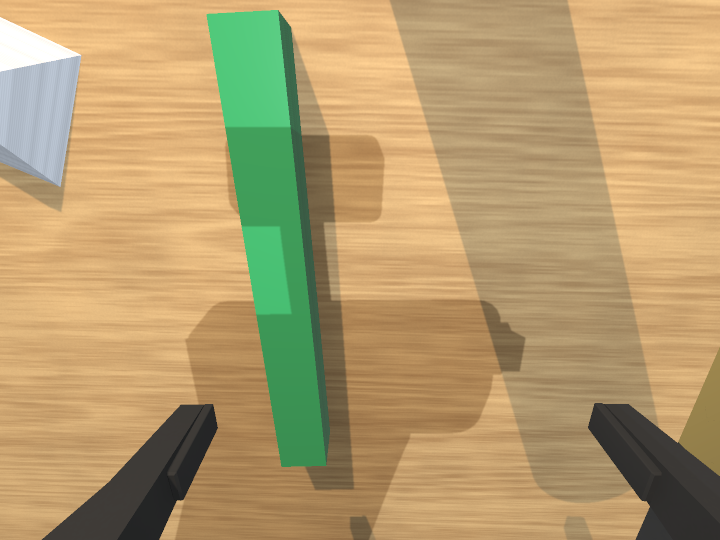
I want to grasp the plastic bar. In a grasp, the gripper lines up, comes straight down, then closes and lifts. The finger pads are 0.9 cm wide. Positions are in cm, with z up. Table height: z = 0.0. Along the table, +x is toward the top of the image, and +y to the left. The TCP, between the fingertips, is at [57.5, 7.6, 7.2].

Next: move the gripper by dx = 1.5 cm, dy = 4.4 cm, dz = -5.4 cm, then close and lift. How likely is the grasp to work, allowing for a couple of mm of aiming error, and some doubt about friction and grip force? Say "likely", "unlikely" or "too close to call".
too close to call
